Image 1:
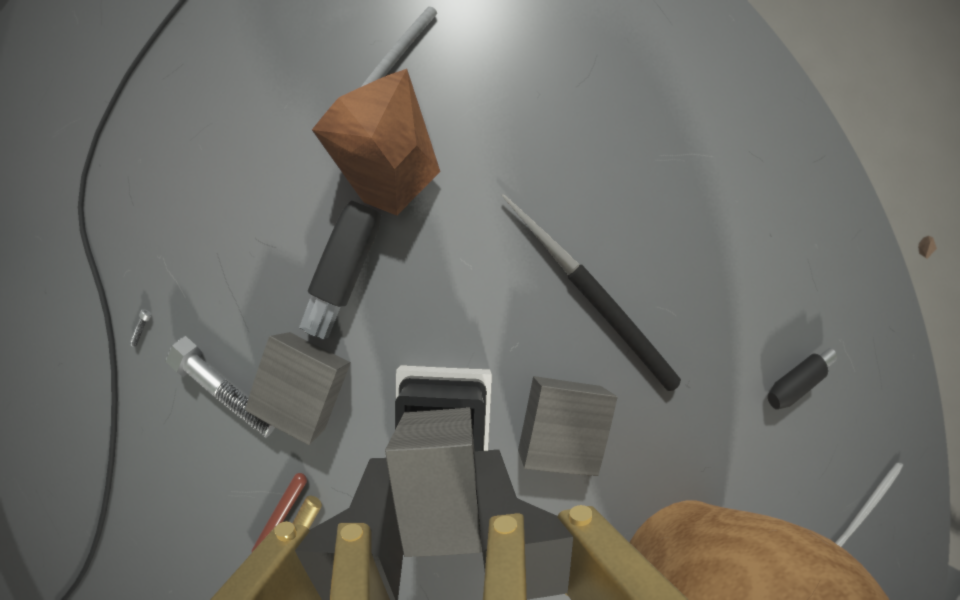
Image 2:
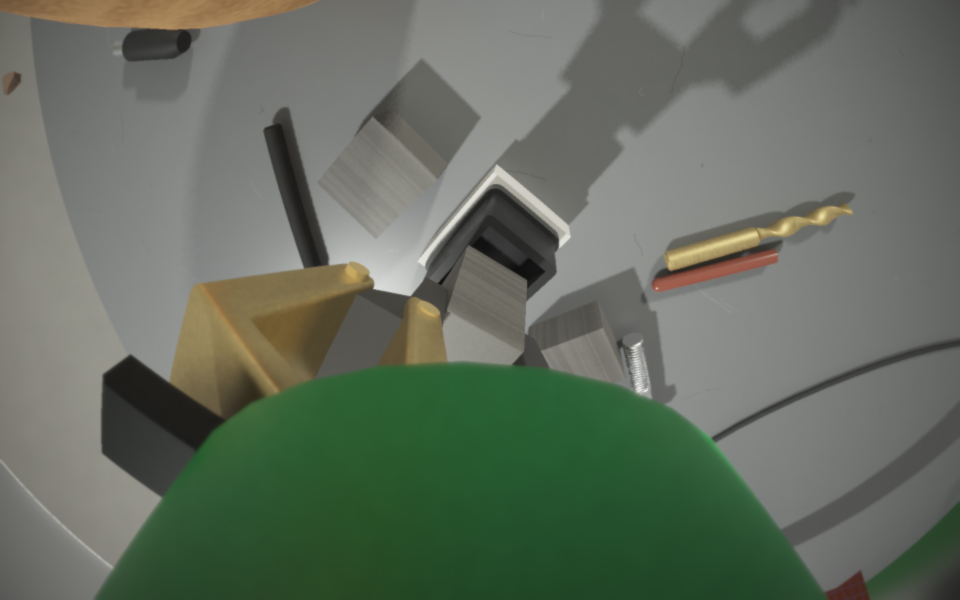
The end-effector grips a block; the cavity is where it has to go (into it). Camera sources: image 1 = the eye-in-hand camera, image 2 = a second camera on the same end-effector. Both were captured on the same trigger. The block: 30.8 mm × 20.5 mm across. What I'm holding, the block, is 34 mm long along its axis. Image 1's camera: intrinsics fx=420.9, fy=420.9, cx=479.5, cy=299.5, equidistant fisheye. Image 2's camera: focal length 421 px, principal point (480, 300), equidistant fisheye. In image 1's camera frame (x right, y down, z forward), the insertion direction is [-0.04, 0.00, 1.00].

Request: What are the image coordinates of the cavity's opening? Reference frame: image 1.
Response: (438, 454)

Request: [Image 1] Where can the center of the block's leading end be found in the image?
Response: (442, 455)

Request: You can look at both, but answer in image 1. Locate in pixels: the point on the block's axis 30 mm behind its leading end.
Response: (436, 498)

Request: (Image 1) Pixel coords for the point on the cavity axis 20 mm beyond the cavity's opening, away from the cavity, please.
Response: (434, 478)

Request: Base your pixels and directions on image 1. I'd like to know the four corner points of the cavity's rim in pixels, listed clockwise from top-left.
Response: (404, 405), (474, 408), (470, 498), (404, 495)

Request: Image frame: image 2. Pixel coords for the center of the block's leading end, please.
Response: (471, 298)

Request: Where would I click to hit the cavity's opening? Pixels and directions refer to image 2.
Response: (484, 283)

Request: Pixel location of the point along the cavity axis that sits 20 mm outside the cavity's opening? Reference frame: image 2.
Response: (477, 318)

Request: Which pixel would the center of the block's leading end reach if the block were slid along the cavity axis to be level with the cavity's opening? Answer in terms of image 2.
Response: (474, 285)

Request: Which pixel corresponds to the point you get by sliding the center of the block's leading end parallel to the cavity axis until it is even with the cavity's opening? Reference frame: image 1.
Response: (443, 447)

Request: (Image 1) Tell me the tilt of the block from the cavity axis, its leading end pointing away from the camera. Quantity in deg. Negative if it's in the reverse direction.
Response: 0

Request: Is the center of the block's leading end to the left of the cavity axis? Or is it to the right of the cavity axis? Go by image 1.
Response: Right

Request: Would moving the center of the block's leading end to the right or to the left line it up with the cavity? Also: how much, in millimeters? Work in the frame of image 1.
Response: Left, 1 mm

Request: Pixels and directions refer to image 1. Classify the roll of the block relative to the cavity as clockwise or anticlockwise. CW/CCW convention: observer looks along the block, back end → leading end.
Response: Anticlockwise

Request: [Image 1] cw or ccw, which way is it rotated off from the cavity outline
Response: ccw

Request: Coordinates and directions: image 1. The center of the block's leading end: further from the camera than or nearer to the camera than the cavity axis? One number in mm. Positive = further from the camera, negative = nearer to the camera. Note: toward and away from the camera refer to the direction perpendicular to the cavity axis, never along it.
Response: -3

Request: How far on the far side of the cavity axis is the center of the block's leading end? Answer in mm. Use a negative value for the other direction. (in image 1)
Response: -3

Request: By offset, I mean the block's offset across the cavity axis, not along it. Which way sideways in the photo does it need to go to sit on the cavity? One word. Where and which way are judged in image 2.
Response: right

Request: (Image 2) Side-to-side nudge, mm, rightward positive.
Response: 3 mm
